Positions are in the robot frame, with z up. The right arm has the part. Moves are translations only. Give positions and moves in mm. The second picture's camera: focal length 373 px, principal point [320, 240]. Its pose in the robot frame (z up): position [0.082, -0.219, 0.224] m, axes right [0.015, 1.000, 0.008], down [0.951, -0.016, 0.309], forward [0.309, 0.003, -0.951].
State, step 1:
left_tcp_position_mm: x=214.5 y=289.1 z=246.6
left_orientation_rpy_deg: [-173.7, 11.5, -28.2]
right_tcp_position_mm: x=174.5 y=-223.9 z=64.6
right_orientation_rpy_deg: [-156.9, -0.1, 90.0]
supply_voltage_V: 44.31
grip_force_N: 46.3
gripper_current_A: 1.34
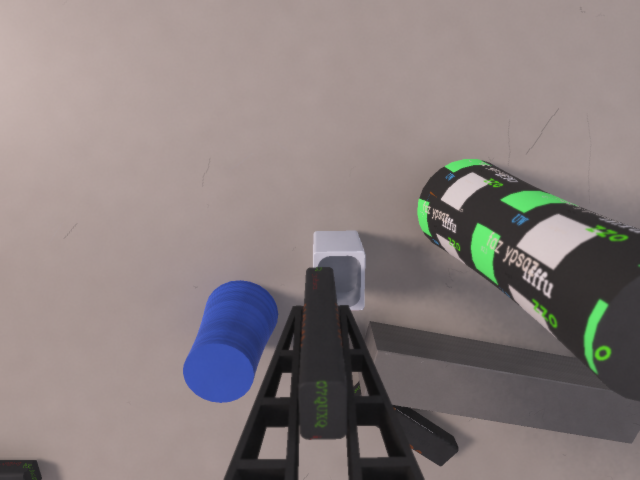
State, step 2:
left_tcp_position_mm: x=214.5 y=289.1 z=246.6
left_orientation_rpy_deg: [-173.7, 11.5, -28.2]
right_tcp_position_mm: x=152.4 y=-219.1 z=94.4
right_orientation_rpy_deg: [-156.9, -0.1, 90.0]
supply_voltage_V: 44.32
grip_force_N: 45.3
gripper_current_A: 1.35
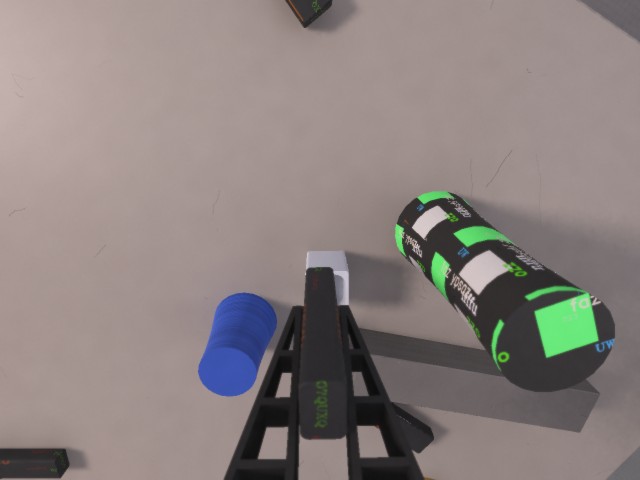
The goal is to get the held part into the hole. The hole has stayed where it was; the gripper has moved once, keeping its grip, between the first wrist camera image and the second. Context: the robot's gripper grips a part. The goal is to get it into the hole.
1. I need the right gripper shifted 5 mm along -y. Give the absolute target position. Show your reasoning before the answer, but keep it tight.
Now at x=152.4 y=-219.1 z=94.4
Move by x=0.0 y=-5.0 z=0.0
x: 152.4 + 0.0 = 152.4
y: -219.1 - 5.0 = -224.1
z: 94.4 + 0.0 = 94.4
Answer: x=152.4 y=-224.1 z=94.4
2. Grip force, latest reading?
45.3 N
